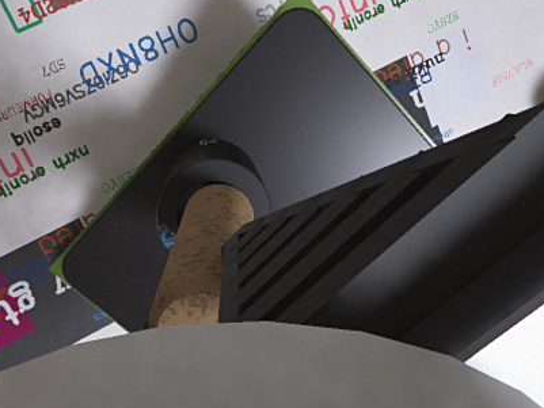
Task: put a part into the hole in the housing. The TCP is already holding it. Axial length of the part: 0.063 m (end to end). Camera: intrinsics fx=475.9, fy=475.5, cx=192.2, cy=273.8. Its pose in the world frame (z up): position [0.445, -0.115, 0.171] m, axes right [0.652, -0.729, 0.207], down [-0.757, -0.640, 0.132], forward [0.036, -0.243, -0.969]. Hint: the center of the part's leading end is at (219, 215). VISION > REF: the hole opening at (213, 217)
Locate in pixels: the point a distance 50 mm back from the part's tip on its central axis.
(207, 299)

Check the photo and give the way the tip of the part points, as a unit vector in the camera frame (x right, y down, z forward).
[0.10, -0.44, 0.89]

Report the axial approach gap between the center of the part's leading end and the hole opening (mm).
2.8 mm

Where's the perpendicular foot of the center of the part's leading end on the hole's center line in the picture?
(214, 220)

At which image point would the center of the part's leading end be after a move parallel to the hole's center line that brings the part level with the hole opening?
(218, 213)

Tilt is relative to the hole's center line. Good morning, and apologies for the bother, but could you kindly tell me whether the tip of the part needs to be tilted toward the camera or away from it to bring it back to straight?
Away

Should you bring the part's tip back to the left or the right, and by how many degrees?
The left, 4°

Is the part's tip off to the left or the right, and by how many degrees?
The right, 4°

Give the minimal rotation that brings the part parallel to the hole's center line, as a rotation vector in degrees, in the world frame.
[0, 5, 0]

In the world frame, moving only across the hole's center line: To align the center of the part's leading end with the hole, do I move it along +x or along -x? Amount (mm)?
-x, 1.9 mm

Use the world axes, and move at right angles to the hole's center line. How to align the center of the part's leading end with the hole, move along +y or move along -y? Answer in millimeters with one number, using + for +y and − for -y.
0.1

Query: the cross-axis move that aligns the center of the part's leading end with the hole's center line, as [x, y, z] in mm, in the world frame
[-1.9, 0.1, -0.7]

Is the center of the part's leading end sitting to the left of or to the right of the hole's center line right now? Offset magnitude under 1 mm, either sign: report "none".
right

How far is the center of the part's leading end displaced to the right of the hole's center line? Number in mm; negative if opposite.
1.5

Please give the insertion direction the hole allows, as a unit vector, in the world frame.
[0.35, 0.00, -0.94]
